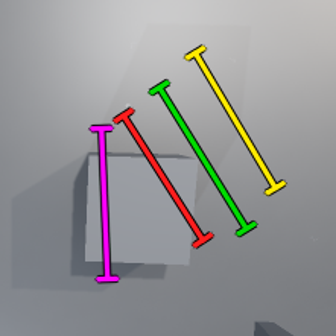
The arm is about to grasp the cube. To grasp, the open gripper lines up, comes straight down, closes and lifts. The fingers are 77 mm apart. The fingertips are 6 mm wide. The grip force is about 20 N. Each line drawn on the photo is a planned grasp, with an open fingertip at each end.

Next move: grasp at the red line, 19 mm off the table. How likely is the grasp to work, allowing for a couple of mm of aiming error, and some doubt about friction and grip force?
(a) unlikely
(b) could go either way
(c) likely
a
